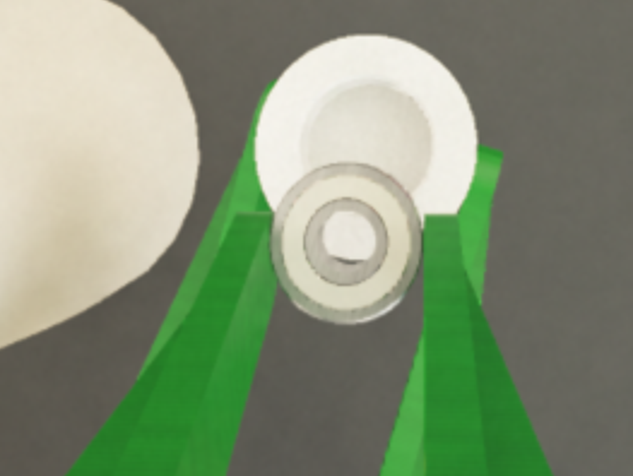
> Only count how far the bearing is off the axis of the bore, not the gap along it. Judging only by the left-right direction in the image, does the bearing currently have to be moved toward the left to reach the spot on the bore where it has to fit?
No

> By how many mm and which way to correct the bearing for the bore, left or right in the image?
0.7 mm right

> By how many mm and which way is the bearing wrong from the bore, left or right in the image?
0.7 mm left

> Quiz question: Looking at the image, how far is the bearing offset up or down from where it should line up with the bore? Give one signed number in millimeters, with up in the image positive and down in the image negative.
-12.1 mm

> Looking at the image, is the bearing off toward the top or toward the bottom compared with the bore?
It's off toward the bottom of the image.
